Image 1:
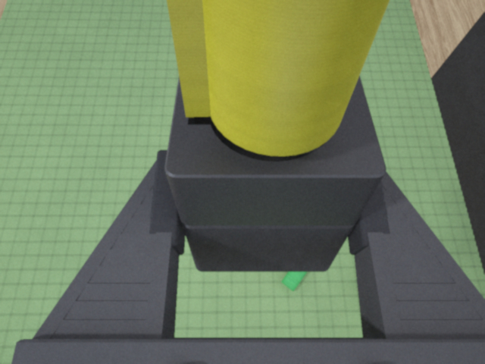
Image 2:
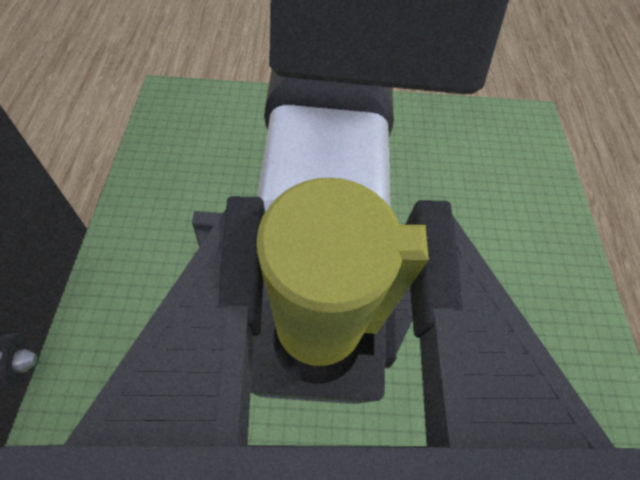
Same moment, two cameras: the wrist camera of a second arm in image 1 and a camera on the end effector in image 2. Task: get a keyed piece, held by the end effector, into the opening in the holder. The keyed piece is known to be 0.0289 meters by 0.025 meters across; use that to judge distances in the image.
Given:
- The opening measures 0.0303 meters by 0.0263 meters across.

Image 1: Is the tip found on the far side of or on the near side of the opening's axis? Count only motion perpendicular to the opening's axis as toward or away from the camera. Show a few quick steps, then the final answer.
Tip at (274, 106), opening at (271, 111)
Gap along the axis ≈ 4.9 mm
Pushed straight in, it lands at (272, 124)
Its miss has a component of 13.3 px to the near side
Scale that way ≈ 3.55 px/mm
Offset = 13.3 / 3.55 = 3.7 mm
Answer: near side
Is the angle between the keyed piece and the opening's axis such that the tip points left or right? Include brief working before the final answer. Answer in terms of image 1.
Tip at (274, 106)
20 mm back along its center line: (289, 4)
If it were straight, that would be at (285, 1)
The difference has a component of 4.6 px right
At about 7.14 px/mm, that's 4.6 / 7.14 = 0.6 mm
Its tail end leans asin(0.6 / 20) = 2° that way, so its tip points left
Answer: left
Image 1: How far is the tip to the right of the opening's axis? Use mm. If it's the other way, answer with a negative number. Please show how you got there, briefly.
Tip at (274, 106), opening at (271, 111)
Gap along the axis ≈ 4.9 mm
Pushed straight in, it lands at (272, 124)
Its miss has a component of 2.2 px right
Scale that way ≈ 4.91 px/mm
Offset = 2.2 / 4.91 = 0.4 mm
Answer: 0.4
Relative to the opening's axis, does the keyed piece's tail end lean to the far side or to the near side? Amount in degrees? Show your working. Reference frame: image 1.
If it were straight, the keyed piece would be seen about 47° from end-on
It's seen about 44° from end-on
Its tail end leans 47 - 44 = 3° to the near side, so its tip points to the far side
Answer: near side, 3°
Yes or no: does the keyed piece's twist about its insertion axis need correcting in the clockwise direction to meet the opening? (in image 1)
Yes
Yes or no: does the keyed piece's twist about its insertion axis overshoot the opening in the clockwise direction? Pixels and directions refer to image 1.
No
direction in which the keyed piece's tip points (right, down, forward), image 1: [-0.03, 0.52, 0.85]
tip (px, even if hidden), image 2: (319, 322)
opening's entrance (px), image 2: (317, 337)
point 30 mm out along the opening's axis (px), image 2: (324, 318)
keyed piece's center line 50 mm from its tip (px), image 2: (327, 261)
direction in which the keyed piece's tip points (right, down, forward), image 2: [-0.03, 0.40, 0.92]
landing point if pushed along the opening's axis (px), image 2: (318, 325)
